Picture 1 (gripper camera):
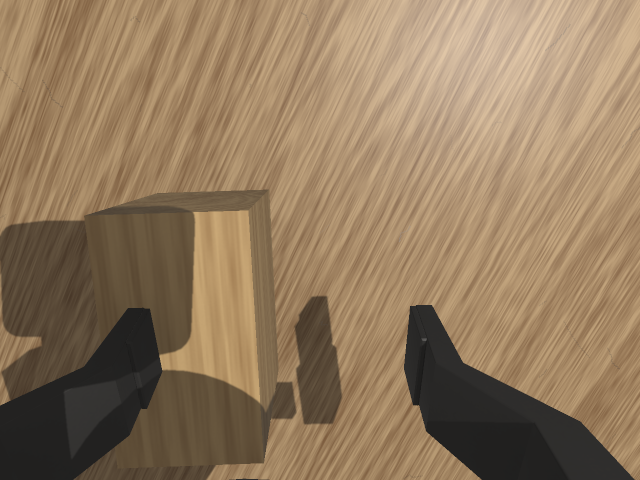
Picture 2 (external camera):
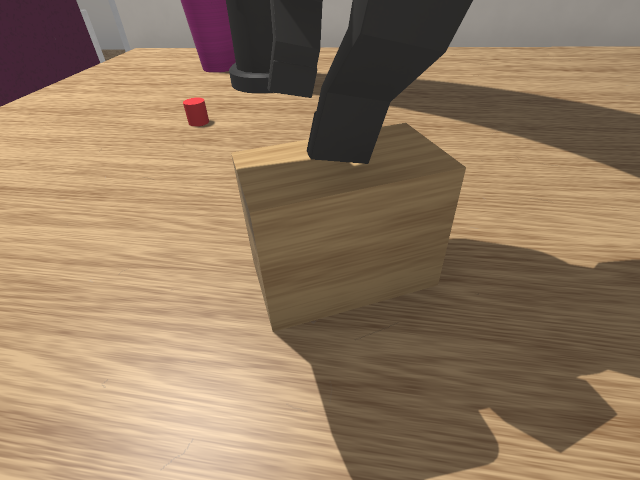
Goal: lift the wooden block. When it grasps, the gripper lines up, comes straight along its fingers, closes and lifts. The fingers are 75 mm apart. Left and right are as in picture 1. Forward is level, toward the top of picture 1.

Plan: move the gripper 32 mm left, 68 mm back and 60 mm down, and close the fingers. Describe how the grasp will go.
The fingers miss it, and close on air.

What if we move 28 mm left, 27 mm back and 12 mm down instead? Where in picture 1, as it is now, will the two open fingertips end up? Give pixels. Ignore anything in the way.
(89, 400) and (312, 398)
